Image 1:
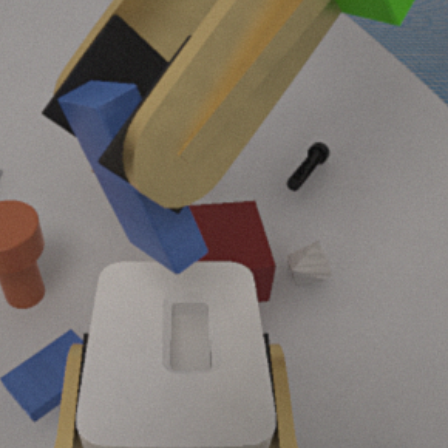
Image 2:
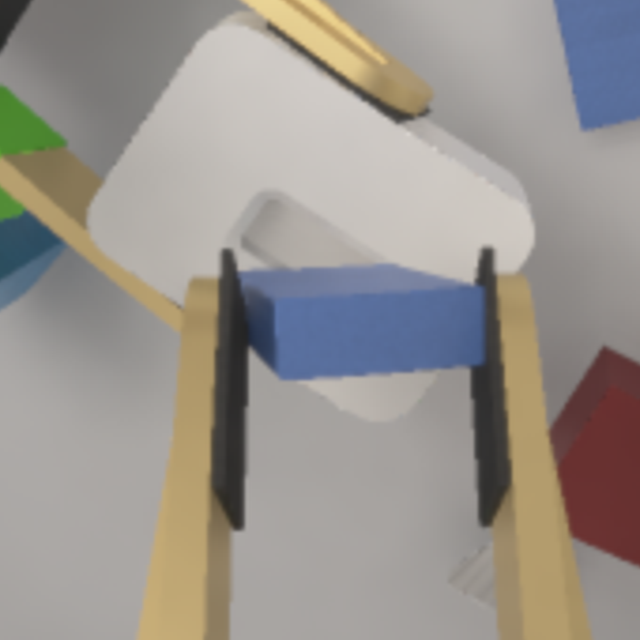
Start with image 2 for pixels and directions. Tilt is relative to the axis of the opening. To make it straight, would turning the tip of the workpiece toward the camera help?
Yes
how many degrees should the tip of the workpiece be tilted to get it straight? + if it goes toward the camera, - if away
+19°
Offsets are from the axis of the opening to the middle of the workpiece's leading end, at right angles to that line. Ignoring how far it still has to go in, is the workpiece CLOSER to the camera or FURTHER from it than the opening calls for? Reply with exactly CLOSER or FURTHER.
CLOSER
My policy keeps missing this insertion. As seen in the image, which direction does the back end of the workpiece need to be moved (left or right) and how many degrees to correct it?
Left, 11 degrees
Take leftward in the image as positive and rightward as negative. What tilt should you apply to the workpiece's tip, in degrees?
-11°
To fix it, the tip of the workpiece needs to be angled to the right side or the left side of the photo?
It needs to be angled to the right side.
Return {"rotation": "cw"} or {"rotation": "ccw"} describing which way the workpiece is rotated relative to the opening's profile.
{"rotation": "ccw"}
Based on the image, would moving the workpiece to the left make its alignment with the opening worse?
No
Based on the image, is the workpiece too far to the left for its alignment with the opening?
No
